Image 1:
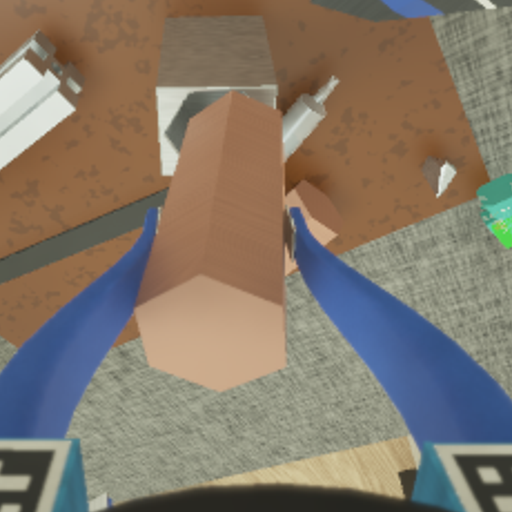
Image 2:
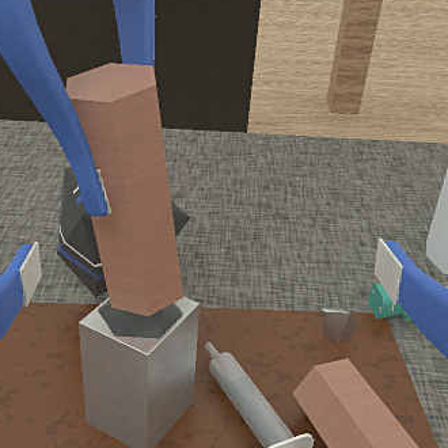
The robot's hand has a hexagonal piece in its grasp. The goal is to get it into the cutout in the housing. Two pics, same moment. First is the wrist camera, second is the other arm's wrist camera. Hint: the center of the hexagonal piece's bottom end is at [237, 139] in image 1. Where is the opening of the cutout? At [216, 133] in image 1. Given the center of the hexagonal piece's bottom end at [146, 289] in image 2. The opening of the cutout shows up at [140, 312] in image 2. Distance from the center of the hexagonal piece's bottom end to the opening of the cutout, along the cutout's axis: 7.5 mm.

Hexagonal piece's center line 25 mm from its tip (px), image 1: [232, 173]
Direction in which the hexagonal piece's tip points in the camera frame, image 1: [0.14, -0.60, 0.79]
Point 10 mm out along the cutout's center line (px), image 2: [140, 294]
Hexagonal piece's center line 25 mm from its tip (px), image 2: [138, 245]
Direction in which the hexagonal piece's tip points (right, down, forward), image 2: [0.12, 0.77, 0.63]
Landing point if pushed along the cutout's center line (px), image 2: [146, 302]
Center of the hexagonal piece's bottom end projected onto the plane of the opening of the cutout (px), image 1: [236, 128]
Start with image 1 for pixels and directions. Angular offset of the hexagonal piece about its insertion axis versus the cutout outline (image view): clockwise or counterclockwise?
clockwise
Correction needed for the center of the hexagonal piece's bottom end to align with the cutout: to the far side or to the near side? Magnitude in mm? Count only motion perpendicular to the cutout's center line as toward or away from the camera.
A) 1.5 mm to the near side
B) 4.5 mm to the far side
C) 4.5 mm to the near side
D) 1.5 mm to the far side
D
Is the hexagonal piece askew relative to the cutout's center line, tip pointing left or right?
Right
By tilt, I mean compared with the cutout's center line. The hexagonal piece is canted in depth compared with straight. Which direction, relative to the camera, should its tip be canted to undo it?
Toward the camera
